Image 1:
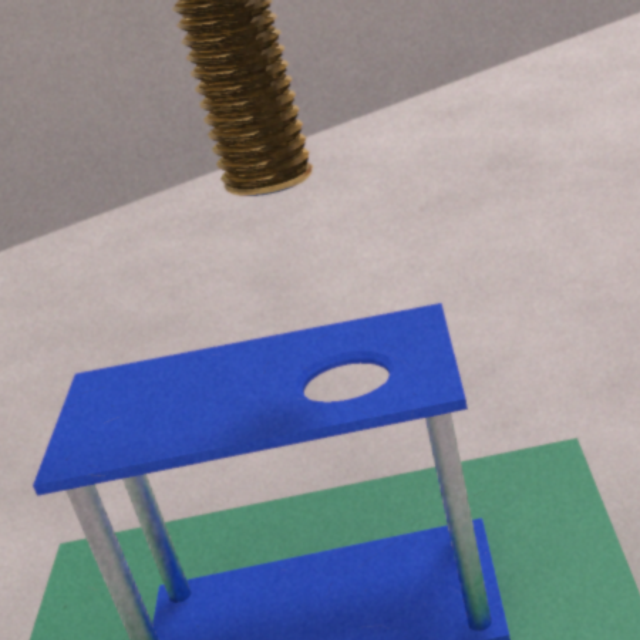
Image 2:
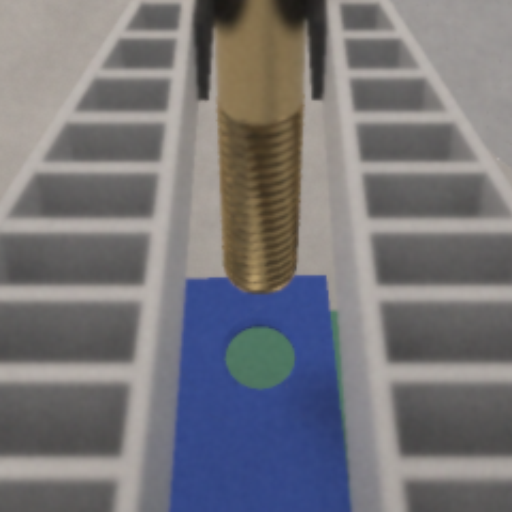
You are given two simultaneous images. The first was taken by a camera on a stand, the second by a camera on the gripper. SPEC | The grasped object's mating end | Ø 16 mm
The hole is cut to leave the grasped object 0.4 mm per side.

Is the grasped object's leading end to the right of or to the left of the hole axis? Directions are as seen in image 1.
Left
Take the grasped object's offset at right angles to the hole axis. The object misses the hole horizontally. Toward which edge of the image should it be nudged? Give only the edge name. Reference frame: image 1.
right
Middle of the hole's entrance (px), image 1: (344, 375)
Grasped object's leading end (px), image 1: (269, 180)
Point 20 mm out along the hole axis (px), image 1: (321, 281)
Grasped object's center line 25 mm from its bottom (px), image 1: (230, 33)
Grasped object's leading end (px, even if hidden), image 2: (260, 264)
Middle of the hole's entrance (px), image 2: (260, 352)
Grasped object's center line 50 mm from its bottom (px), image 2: (260, 88)
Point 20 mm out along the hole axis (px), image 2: (260, 303)
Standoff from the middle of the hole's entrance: 40.2 mm
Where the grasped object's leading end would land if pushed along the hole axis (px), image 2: (260, 370)
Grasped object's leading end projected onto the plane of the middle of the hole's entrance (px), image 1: (321, 379)
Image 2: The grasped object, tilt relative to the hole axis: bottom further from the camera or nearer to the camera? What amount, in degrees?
0 degrees
